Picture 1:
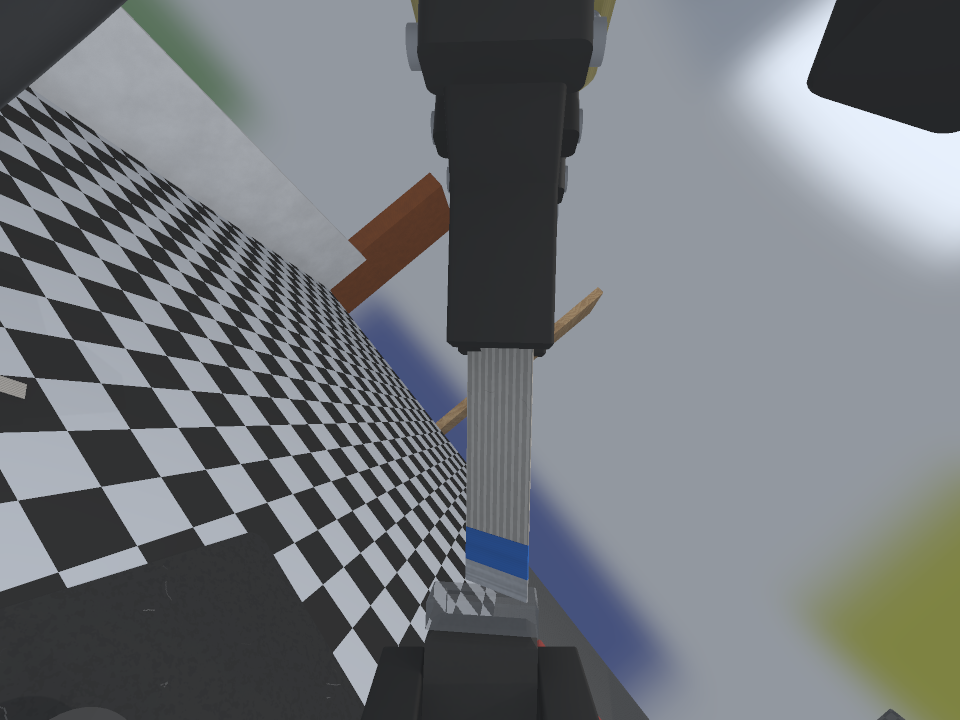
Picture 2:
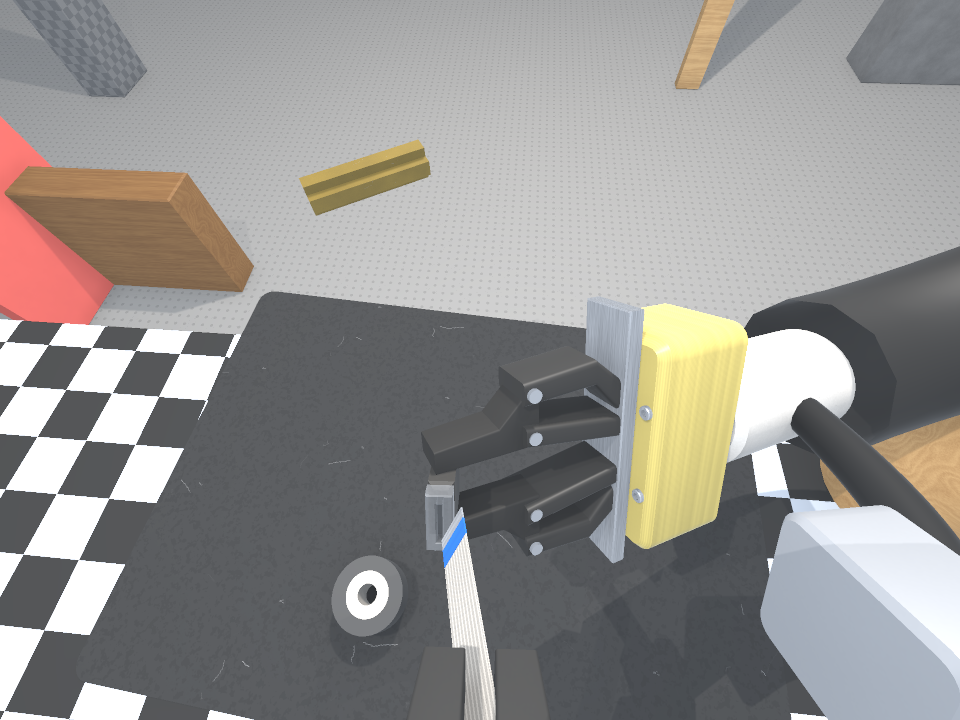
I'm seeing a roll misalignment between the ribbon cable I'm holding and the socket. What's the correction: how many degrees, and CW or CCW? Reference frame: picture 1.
27° CCW
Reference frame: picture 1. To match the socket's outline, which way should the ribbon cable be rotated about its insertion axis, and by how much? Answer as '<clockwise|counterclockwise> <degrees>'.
counterclockwise 27
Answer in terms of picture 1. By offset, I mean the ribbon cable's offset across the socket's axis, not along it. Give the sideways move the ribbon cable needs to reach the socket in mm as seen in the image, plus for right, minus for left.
-2.1 mm
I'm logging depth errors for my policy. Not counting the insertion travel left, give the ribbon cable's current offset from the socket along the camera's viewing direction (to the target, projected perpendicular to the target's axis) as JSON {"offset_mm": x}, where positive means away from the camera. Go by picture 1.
{"offset_mm": -3.9}
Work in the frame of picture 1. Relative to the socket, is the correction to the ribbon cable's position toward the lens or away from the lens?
Away from the lens
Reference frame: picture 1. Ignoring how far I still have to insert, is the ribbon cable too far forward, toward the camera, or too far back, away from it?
It's too far forward.
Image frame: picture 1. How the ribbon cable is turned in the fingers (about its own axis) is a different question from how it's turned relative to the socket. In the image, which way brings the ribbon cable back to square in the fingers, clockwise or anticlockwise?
anticlockwise
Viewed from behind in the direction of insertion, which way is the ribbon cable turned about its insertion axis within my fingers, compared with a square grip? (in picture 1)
Clockwise
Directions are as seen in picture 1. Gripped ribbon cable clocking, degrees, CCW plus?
-27°
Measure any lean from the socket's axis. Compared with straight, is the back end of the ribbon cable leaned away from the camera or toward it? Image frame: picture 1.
Toward the camera
